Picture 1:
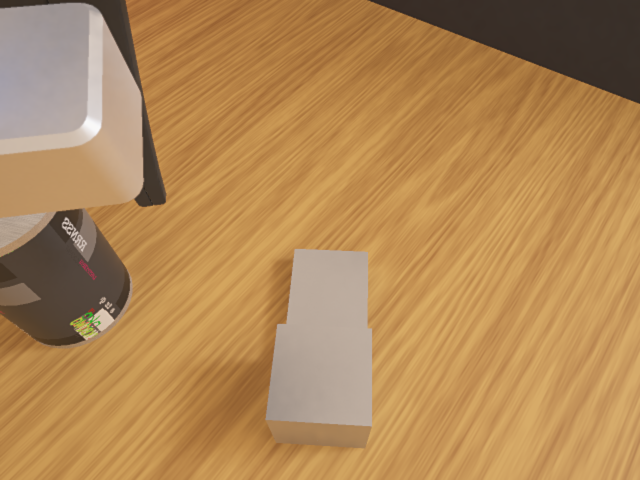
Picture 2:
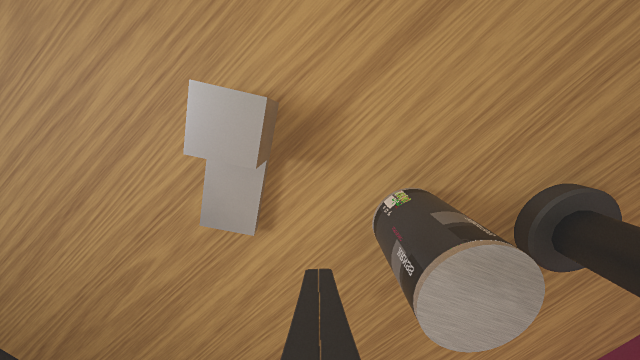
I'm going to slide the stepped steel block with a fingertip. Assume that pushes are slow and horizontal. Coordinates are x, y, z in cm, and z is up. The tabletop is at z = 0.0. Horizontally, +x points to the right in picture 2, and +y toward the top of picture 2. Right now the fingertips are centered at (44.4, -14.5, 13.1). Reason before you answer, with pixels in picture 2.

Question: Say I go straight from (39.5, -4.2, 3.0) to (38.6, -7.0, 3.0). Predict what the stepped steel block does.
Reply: Center of mass: (235, 146)
Path: (251, 69) to (242, 107)
The line of the push goes through the center of mass.
That leaves almost no lever to turn it.
Answer: It slides along with almost no turn.
